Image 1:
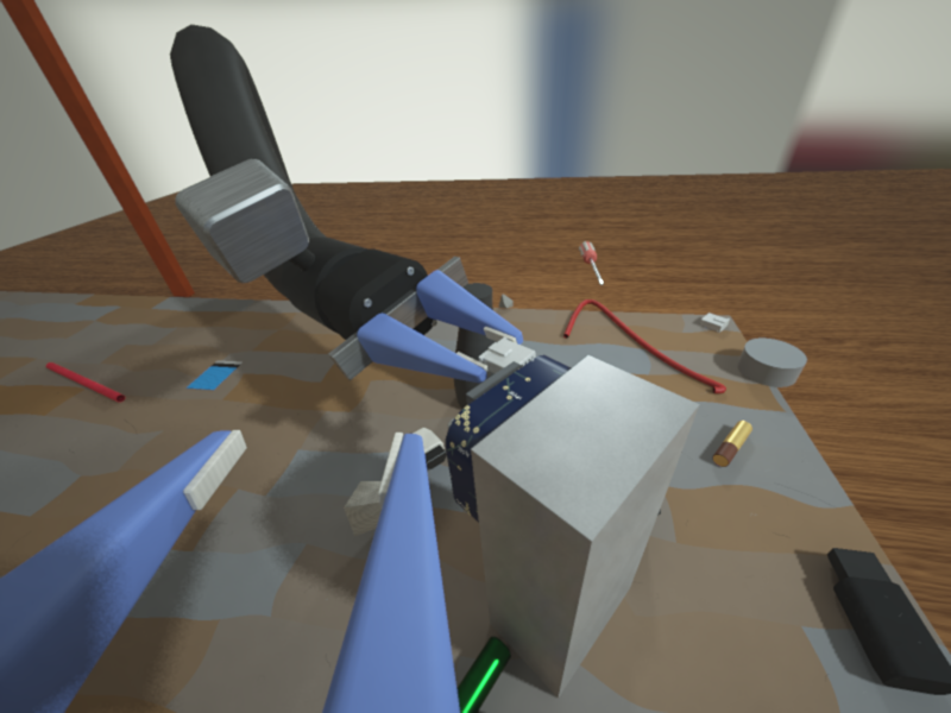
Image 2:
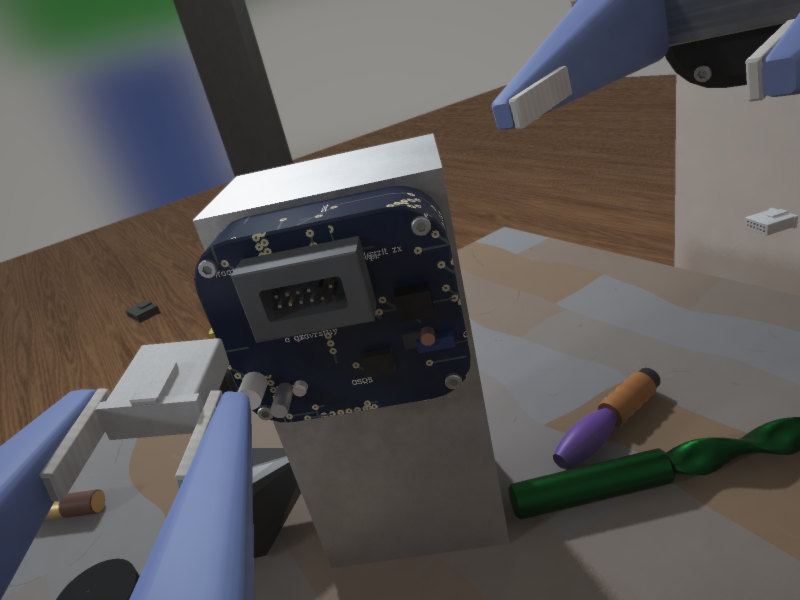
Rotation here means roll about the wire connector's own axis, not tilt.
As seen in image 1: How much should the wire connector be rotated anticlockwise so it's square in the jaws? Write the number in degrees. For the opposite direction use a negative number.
7.5

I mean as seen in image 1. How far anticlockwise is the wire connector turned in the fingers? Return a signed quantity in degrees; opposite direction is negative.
-7.5
